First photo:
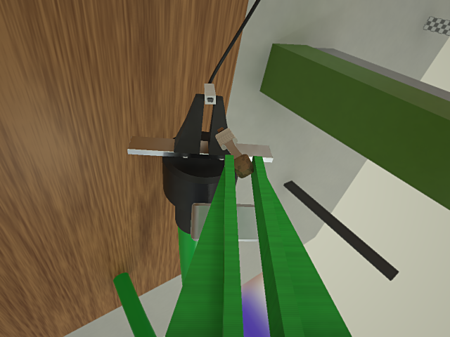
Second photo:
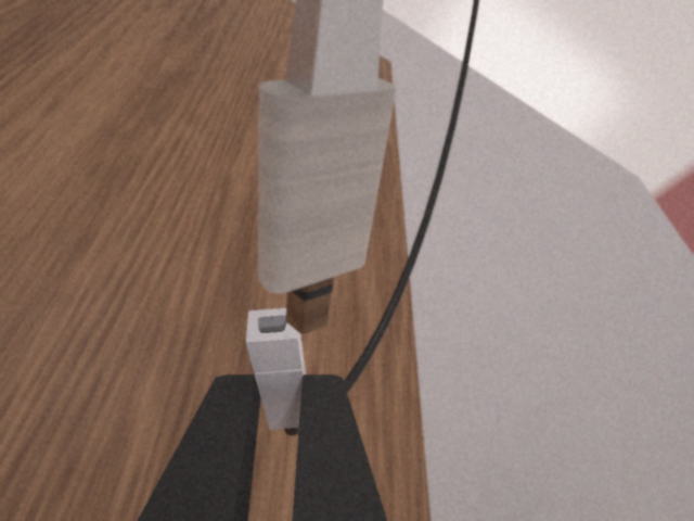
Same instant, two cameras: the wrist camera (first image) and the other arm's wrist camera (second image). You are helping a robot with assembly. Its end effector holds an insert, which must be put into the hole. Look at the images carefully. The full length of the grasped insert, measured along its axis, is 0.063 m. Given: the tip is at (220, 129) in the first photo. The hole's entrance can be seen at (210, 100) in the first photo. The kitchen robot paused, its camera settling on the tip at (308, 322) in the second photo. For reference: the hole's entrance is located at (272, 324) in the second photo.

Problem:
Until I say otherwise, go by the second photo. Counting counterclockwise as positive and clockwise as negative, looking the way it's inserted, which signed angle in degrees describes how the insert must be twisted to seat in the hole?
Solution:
-29.0°
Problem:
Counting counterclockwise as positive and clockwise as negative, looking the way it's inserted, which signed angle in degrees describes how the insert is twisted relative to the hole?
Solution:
29.0°
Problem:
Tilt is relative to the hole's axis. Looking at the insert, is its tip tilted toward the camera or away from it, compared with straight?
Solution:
toward
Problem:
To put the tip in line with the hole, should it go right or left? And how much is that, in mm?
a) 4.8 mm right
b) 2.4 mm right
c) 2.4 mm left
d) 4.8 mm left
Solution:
d
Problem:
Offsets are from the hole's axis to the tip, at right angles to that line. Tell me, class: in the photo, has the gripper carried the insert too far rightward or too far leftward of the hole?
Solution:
It has carried it too far rightward.
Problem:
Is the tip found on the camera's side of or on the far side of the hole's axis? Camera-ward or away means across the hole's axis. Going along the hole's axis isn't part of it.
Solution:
Camera's side
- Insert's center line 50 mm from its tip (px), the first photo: (239, 161)
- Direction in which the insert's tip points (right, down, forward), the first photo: [-0.24, -0.49, 0.84]
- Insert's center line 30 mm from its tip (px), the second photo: (337, 29)
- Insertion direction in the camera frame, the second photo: [0.01, 0.73, 0.69]
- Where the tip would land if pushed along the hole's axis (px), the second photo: (317, 406)
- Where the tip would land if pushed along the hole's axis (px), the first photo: (218, 119)
